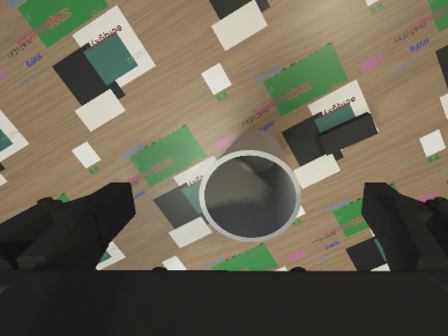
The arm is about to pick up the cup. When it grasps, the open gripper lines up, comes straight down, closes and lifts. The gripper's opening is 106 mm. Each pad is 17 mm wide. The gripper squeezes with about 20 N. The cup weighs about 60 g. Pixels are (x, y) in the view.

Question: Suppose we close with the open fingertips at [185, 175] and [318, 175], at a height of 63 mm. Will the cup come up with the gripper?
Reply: Yes.
